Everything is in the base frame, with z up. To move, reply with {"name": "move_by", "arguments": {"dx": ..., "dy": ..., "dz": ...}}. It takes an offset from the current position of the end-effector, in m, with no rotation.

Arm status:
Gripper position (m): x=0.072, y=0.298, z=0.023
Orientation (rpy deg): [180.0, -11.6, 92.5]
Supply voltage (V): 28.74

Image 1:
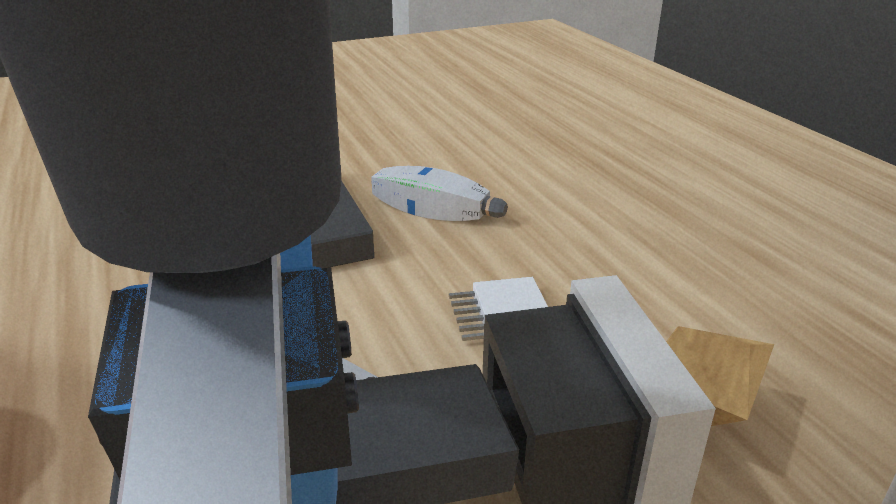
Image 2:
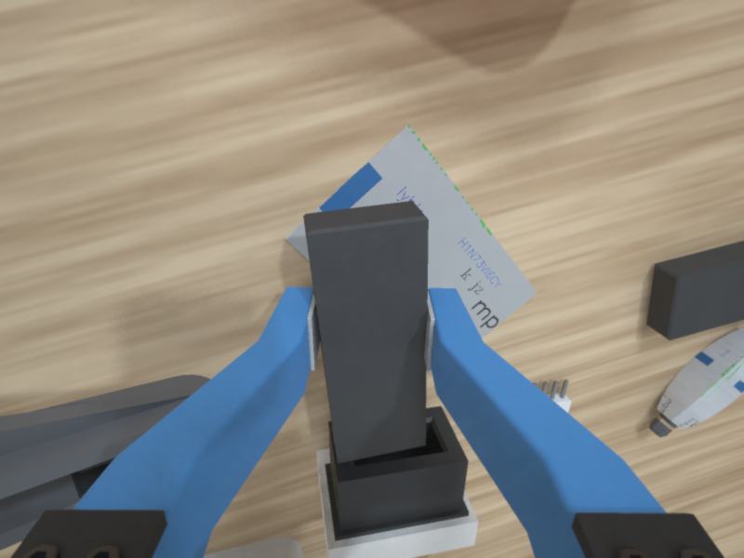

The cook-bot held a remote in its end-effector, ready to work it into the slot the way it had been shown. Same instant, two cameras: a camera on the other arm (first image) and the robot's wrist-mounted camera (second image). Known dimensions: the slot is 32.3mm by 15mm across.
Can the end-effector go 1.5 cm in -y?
{"name": "move_by", "arguments": {"dx": 0.000, "dy": -0.015, "dz": 0.000}}
